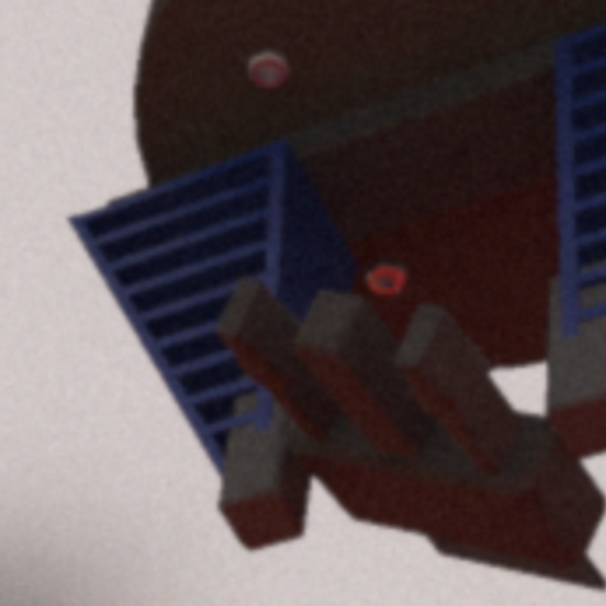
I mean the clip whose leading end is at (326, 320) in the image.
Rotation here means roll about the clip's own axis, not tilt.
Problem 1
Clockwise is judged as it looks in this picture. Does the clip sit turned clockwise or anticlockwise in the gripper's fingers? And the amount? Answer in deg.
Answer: clockwise, 28°
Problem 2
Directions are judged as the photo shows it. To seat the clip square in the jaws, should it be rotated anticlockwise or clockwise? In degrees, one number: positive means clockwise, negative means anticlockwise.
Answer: -28
